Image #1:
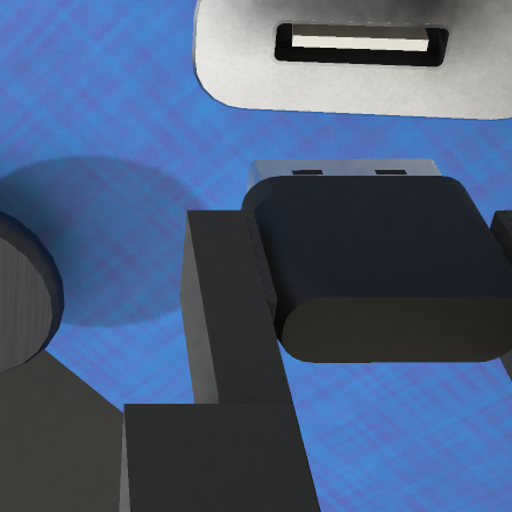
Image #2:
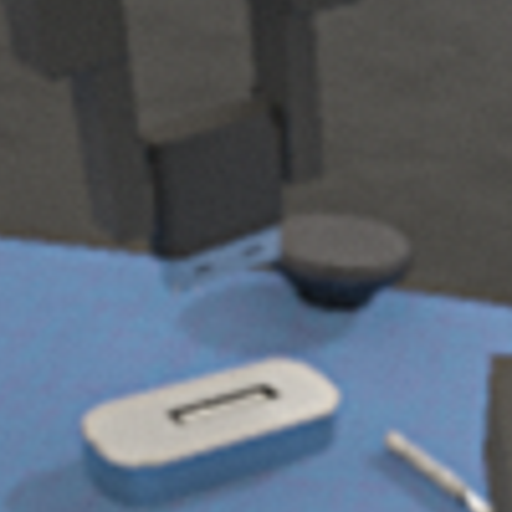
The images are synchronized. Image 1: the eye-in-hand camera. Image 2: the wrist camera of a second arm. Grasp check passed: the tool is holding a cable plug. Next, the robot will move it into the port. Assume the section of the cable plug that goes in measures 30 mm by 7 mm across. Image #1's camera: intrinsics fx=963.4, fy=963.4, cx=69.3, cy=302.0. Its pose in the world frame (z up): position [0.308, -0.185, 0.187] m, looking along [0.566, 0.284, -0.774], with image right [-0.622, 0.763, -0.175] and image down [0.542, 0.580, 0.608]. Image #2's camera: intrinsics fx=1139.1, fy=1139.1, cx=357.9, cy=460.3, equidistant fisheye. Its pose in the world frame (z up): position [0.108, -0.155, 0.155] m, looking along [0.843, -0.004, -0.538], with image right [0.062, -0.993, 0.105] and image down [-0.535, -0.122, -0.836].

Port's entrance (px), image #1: (359, 45)
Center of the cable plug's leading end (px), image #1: (339, 177)
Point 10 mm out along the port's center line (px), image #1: (362, 68)
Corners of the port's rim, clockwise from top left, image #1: (277, 23), (450, 28), (442, 67), (273, 60)
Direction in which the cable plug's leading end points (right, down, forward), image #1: [0.00, -0.62, 0.78]
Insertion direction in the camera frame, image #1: [0.17, -0.61, 0.77]
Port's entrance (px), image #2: (224, 404)
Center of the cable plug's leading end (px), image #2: (222, 270)
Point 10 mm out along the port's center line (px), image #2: (226, 368)
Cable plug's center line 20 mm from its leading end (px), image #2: (214, 196)
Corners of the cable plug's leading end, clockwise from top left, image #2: (161, 285), (267, 246), (282, 256), (174, 296)
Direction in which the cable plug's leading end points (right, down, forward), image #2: [0.04, 0.78, 0.62]
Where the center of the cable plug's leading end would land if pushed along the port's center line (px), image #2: (216, 383)
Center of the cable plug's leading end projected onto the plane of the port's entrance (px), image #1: (332, 92)
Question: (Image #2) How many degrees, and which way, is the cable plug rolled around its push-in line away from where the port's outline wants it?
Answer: 2° clockwise.
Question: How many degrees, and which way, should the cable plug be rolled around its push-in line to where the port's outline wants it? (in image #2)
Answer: 2° counterclockwise.
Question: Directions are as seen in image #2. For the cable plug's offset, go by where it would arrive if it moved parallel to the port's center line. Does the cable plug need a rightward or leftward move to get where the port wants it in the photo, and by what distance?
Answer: Rightward, 2 mm
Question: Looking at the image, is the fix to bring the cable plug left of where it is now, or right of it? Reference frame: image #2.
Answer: The fix is to bring it right.
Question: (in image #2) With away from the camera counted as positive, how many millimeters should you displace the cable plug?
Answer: -10 mm
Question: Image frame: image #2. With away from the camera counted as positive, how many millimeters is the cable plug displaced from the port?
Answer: 10 mm
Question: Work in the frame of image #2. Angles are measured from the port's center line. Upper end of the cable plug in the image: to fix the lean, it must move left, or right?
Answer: right
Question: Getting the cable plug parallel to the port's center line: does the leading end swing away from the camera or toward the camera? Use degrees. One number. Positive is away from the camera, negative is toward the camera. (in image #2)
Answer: -5
